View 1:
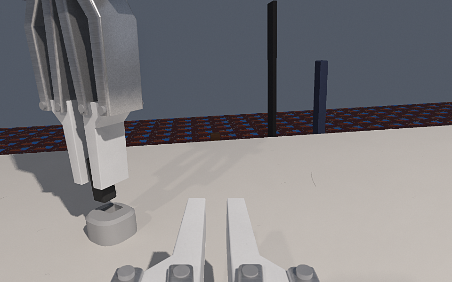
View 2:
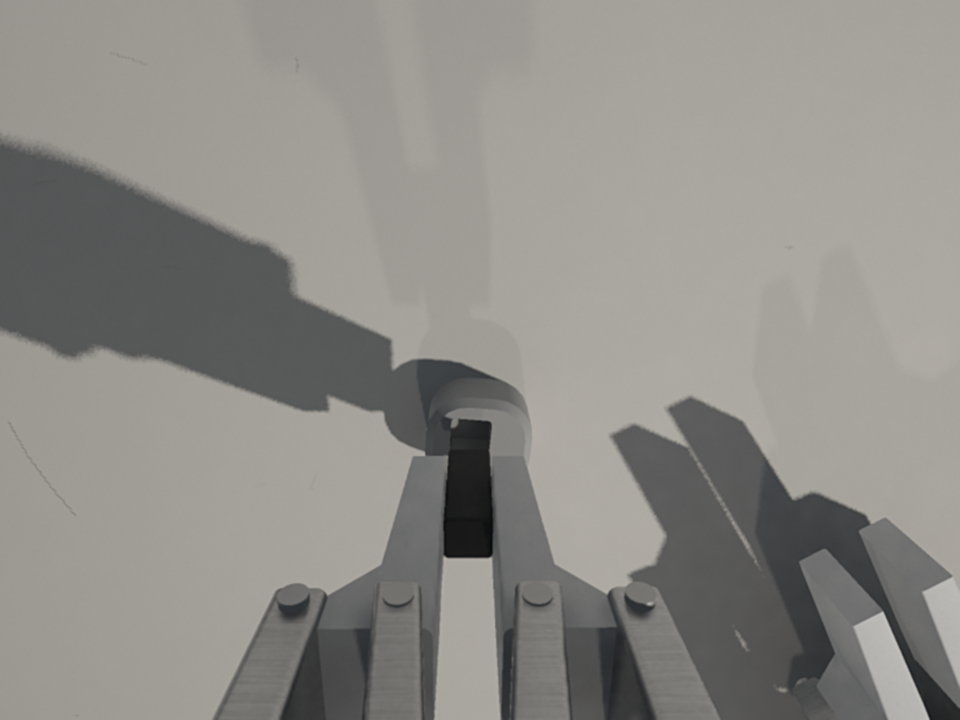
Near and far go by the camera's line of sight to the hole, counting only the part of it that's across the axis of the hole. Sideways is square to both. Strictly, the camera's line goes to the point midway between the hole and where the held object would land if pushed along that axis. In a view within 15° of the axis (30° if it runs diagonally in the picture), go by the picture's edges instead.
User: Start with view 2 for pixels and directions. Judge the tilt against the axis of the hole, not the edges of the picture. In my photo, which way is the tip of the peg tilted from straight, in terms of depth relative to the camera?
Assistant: Toward the camera
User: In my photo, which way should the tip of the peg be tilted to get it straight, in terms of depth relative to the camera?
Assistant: Away from the camera
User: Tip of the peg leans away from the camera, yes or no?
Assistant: No
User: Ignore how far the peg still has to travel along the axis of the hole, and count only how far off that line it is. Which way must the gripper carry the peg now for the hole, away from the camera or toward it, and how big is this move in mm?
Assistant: Toward the camera, 3.4 mm.
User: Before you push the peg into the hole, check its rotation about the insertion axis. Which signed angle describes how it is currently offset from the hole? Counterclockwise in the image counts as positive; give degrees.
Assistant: +4.4°
